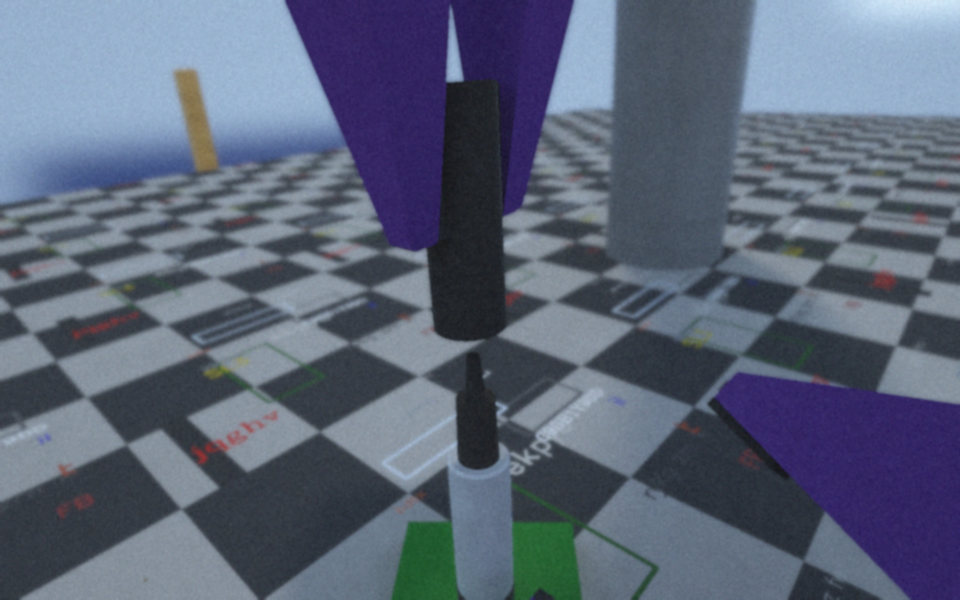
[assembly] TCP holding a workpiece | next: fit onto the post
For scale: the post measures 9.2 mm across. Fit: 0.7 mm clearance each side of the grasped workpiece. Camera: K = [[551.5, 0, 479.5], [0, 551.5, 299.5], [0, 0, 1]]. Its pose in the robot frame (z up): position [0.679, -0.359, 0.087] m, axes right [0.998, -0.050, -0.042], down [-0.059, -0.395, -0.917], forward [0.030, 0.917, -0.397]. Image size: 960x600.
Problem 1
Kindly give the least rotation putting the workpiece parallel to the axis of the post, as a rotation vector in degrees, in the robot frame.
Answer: [3, 1, 0]

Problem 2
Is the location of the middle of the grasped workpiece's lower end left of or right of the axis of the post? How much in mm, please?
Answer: 0 mm

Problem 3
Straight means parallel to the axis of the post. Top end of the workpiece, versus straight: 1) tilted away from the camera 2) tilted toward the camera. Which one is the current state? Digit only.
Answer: 1

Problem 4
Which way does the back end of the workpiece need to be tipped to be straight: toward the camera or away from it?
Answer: The back end needs to be tipped toward the camera.

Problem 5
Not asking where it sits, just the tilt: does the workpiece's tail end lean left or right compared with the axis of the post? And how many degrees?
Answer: left, 1°

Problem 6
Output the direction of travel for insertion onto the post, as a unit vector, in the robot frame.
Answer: [0.00, 0.00, -1.00]
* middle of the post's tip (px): [473, 355]
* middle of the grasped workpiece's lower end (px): [470, 326]
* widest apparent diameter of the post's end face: 14 px
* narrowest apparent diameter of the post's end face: 7 px
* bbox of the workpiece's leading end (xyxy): [433, 312, 506, 342]
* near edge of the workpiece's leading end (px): [471, 342]
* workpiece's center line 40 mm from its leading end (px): [455, 109]
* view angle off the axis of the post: 61°
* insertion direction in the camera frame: [0.04, 0.92, 0.40]
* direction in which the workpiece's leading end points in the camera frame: [0.06, 0.93, 0.35]
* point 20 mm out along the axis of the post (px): [468, 259]
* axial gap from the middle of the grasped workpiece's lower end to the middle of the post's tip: 6 mm
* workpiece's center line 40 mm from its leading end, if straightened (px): [458, 109]
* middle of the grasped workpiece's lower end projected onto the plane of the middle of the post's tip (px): [472, 354]
